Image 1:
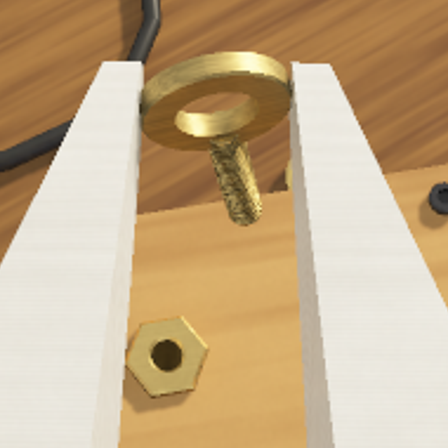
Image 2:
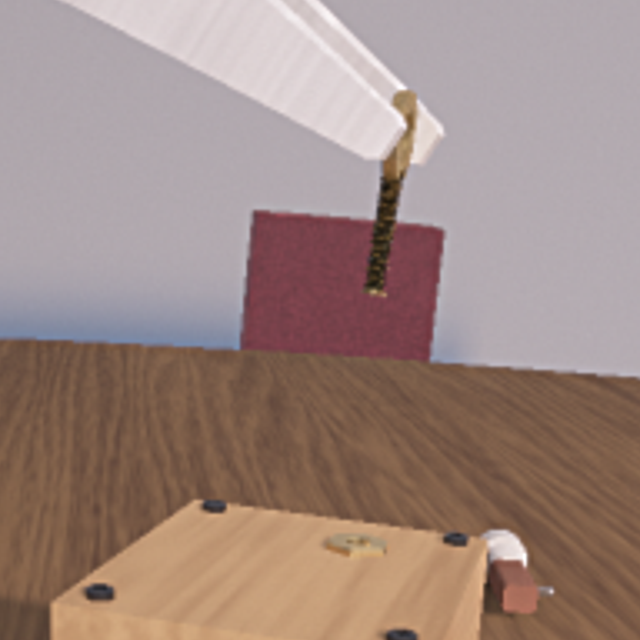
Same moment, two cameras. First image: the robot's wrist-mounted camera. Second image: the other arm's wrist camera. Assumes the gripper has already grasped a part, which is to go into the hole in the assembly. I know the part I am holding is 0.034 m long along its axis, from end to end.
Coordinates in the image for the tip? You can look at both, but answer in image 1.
(245, 210)
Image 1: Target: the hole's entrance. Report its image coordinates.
(166, 354)
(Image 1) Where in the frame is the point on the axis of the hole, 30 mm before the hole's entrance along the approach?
(160, 274)
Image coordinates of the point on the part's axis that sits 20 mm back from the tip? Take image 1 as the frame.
(223, 130)
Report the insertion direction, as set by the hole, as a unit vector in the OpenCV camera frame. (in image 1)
[0.00, 0.58, 0.81]
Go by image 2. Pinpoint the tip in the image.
(373, 294)
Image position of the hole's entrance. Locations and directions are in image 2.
(358, 540)
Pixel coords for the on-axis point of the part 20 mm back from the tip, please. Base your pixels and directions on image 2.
(393, 171)
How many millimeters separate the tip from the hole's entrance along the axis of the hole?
44 mm
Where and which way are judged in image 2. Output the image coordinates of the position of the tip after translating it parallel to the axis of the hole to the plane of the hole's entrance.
(348, 556)
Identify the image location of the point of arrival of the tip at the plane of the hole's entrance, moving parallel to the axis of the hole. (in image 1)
(238, 338)
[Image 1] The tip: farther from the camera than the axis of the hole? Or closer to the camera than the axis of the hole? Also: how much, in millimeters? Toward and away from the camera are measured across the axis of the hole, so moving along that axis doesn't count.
2 mm farther
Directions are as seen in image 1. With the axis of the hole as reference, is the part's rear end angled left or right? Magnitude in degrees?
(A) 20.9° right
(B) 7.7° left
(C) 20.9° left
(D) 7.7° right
B
